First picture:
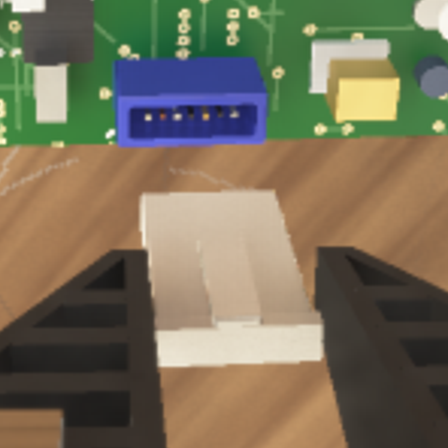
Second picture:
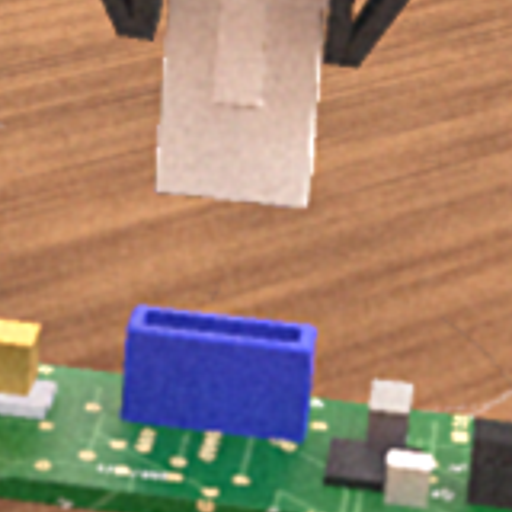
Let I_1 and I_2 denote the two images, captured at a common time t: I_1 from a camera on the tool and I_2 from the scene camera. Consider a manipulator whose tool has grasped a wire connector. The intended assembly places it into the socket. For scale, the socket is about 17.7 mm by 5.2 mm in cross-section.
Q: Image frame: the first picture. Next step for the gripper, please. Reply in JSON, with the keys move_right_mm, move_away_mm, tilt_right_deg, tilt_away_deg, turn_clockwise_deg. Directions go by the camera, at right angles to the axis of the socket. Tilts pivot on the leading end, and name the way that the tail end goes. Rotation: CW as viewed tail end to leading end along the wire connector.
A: {"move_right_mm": 0.4, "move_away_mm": -3.7, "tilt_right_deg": 0, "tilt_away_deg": 0, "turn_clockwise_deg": 0}
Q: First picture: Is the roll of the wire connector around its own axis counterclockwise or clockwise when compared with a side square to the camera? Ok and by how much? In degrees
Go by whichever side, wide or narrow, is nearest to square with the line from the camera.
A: clockwise, 12°
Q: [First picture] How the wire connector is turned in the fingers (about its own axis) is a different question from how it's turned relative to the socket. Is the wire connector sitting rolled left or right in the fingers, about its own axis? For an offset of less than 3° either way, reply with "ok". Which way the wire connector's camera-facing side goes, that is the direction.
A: ok
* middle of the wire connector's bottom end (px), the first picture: (207, 205)
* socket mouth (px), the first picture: (192, 121)
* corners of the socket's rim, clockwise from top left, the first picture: (128, 107), (257, 104), (255, 136), (128, 139)
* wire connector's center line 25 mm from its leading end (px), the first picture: (236, 344)
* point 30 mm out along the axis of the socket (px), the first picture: (222, 260)
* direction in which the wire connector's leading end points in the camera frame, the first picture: [-0.07, -0.42, 0.90]
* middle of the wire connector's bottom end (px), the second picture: (231, 195)
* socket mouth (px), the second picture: (221, 326)
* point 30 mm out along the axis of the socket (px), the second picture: (242, 70)
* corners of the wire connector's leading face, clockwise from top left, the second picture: (158, 181), (309, 197), (306, 209), (153, 193)
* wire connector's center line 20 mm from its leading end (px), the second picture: (245, 24)
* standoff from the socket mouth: 14.3 mm
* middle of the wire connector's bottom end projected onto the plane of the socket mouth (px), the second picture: (222, 315)
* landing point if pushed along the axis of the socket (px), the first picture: (194, 144)
